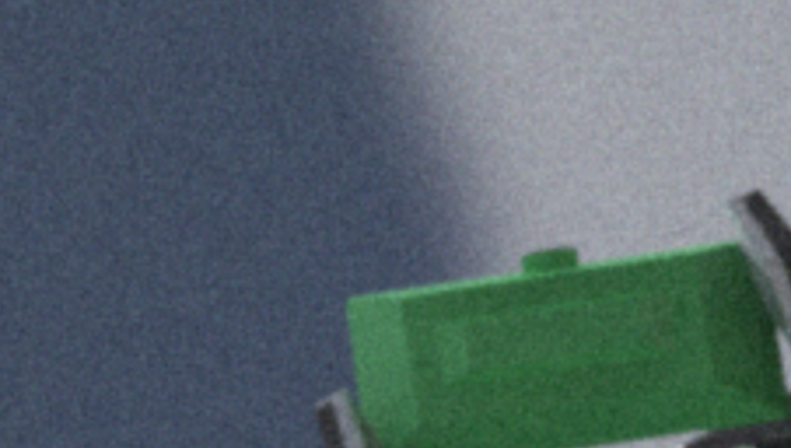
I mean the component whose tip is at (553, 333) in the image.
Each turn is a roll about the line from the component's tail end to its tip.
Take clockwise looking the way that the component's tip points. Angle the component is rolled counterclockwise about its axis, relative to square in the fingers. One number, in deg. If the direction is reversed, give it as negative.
18
